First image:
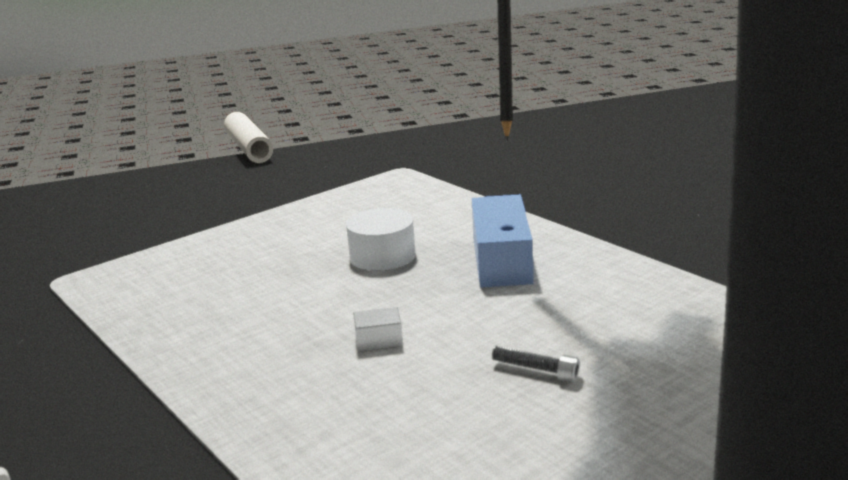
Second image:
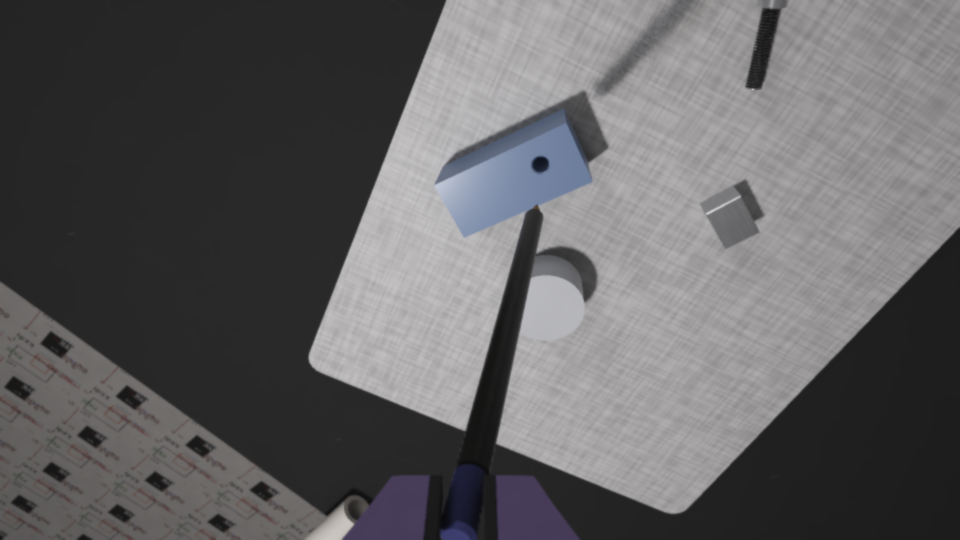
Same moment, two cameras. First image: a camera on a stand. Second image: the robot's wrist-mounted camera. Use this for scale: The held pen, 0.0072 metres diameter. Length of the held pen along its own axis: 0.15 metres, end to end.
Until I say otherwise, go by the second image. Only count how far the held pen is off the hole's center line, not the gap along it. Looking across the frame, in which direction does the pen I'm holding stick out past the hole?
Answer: To the left.
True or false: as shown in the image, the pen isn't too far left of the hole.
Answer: False
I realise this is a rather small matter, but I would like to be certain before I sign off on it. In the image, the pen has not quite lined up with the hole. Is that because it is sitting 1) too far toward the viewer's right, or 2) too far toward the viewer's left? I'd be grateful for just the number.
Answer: 2
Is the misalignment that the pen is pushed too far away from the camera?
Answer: No
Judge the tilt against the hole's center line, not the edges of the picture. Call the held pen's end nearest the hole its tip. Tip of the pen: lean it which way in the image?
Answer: Left
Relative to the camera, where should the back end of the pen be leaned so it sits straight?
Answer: Toward the camera
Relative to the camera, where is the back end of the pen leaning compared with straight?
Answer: Away from the camera
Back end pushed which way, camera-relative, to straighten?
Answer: Toward the camera.
